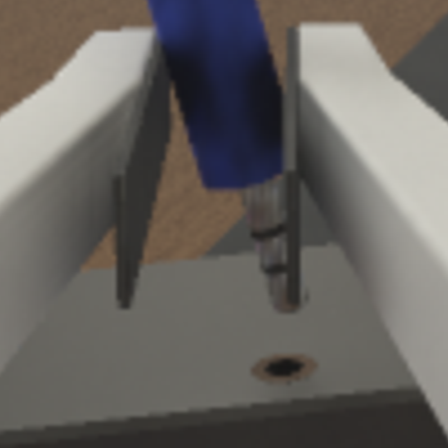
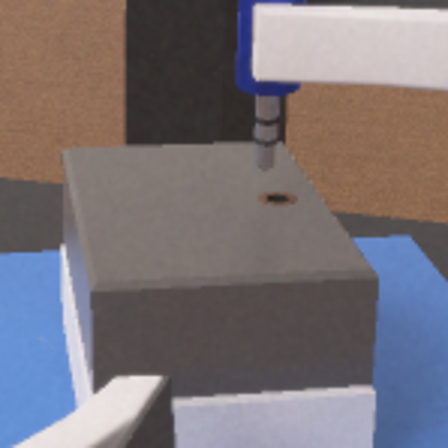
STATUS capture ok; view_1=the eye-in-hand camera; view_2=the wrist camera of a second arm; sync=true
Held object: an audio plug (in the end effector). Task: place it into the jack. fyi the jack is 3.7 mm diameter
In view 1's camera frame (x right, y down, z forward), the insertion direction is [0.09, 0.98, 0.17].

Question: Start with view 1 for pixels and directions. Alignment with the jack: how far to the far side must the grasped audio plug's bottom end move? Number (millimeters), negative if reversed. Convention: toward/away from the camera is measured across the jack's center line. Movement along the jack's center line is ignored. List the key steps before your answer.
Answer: View 1: leading end at [292, 308], jack at [284, 367]
View 2: leading end at [264, 165], jack at [277, 198]
Let g be the gap along the axis, d the offset away from view 1's camera, and s the offset to the right in view 1
s ≈ 1.3 mm
In view 1 it looks 5.3 mm out along the axis: 0.91 g + 0.42 d = 5.3
In view 2 it looks -2.2 mm across the axis (right is positive): -0.98 d - 0.18 s = -2.2
Solving: g = 4.9 mm, d = 2.0 mm
Answer: -2.0
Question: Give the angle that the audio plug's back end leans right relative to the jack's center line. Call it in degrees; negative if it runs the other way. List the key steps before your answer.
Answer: Leading end at [292, 308]
20 mm back along its center line: [234, 110]
If it were straight, that would be at [274, 104]
The difference has a component of 40.9 px left
At about 10.82 px/mm, that's 40.9 / 10.82 = 3.8 mm
Its back end leans asin(3.8 / 20) = 11° that way, so its leading end points right
Answer: -11
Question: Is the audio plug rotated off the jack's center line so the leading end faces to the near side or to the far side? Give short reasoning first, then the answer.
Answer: If it were straight, the audio plug would be seen about 67° from end-on
It's seen about 69° from end-on
Its back end leans 69 - 67 = 2° to the far side, so its leading end points to the near side
Answer: Near side
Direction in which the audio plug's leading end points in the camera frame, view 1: [0.27, 0.95, 0.14]
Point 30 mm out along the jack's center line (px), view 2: [286, 5]
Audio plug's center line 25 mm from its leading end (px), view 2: [271, 13]
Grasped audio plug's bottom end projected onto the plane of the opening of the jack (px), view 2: [263, 196]
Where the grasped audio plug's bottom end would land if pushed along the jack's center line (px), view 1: [297, 357]
